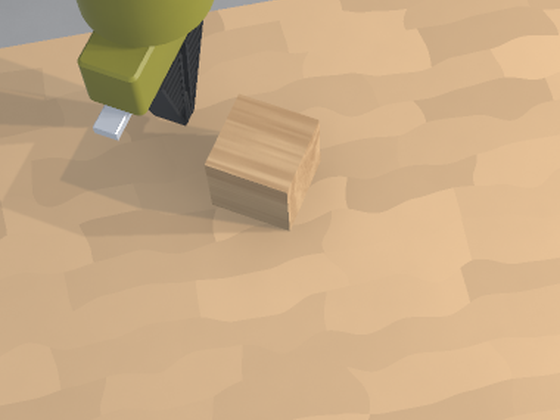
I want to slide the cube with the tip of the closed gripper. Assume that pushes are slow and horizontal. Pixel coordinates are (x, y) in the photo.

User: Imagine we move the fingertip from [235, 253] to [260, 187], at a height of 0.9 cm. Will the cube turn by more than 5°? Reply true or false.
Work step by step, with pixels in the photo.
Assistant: In the photo, it goes mostly up.
The center of mass is at [264, 163]. Projected to the push's height, it's at [265, 173].
The push's line passes through the center of mass.
Pushing up, through the center of mass, slides it with almost no turn.
Answer: false
